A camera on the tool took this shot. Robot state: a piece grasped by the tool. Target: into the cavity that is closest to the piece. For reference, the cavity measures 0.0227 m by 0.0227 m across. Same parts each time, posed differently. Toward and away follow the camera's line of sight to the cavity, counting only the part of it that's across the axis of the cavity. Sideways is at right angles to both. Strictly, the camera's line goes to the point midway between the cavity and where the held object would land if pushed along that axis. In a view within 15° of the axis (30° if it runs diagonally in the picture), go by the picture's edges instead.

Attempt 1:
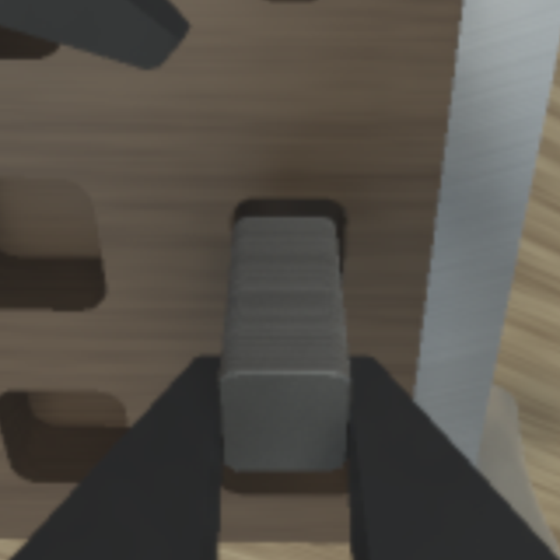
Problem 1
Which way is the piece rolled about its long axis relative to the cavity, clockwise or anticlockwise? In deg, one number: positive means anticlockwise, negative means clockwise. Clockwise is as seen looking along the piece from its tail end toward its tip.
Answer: 0

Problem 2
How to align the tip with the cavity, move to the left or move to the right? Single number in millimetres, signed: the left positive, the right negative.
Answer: -0.8

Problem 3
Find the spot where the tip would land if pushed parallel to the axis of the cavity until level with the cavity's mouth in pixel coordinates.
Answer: (285, 233)

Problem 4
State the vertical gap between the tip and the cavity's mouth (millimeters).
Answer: 10.3

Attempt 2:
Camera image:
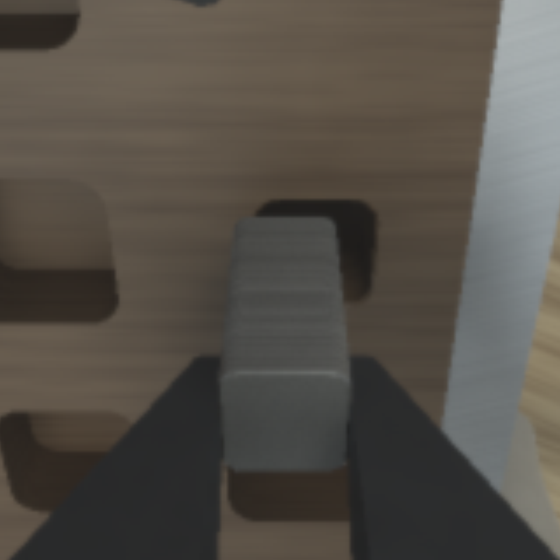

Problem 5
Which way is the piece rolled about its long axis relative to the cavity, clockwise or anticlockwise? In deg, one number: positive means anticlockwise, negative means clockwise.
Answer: 0

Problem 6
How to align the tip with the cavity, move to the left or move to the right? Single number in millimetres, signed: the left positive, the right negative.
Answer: -5.8

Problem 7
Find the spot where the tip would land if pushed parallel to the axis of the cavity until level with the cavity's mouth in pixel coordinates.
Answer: (284, 260)

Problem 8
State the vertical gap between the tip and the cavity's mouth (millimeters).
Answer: 0.2

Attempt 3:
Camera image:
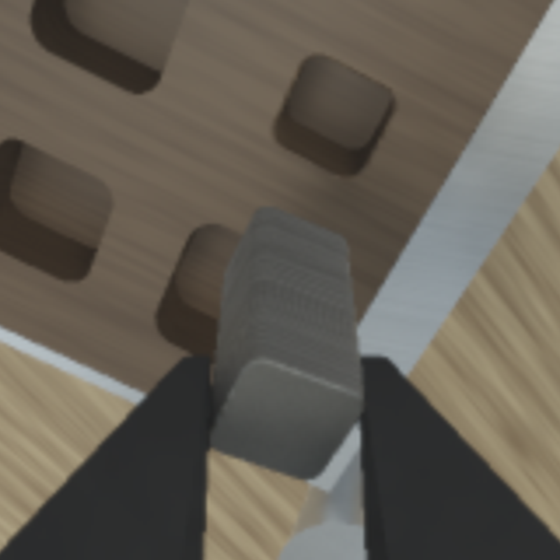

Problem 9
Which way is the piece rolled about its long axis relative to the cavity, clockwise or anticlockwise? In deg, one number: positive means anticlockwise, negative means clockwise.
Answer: -1

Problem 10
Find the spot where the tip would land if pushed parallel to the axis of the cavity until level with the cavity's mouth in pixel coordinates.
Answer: (312, 183)

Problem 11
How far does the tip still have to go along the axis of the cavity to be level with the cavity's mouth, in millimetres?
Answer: Can't tell exactly from this far: probably 38 to 60 mm. A closer look would settle it.

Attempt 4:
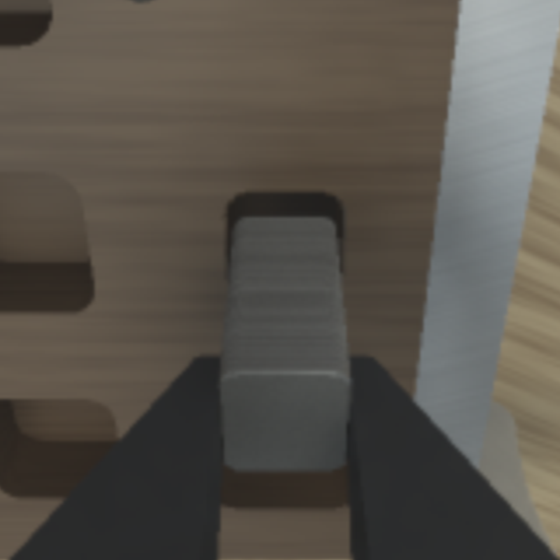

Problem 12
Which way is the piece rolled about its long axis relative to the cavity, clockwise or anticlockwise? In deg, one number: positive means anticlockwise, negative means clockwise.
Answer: 0

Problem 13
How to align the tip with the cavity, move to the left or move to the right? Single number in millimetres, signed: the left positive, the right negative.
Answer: 0.0

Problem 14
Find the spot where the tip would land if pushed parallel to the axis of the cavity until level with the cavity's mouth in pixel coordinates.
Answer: (284, 246)

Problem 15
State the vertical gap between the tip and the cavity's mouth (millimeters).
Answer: 5.5

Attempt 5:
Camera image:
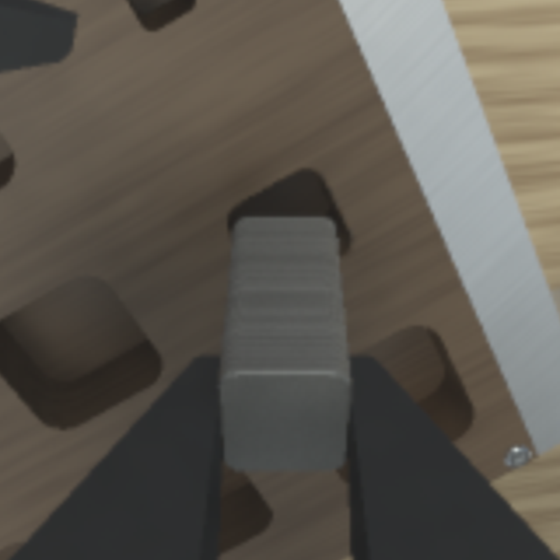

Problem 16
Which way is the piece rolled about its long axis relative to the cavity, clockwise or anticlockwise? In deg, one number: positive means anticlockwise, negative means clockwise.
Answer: -26

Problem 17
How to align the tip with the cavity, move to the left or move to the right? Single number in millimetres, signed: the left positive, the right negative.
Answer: -3.7

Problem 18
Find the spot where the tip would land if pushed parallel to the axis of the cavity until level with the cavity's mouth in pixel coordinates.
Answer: (266, 223)

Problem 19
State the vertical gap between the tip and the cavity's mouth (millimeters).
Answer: 19.9

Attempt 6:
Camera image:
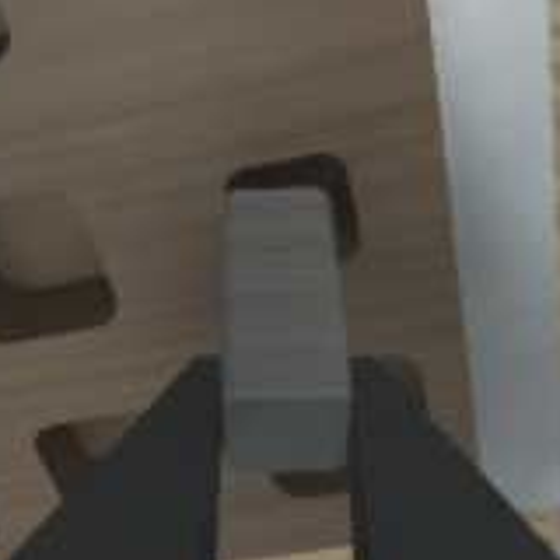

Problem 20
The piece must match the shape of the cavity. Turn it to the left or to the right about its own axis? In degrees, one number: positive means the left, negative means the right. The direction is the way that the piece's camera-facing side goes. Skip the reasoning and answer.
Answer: 12

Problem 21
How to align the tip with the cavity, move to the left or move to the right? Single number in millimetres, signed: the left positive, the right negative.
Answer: -3.2

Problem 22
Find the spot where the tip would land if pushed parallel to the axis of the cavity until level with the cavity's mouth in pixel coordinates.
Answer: (277, 221)

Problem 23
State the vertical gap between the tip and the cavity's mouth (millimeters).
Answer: 2.9

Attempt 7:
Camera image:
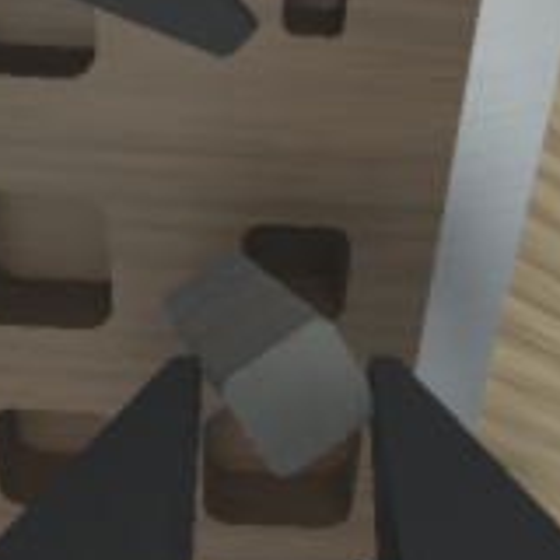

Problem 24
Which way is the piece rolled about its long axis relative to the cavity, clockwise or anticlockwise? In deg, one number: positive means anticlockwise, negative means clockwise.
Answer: 32

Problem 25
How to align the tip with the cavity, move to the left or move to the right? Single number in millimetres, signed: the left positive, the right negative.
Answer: -14.5

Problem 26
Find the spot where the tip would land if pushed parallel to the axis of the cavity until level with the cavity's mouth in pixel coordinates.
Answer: (226, 273)

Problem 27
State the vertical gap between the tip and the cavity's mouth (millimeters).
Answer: 15.9
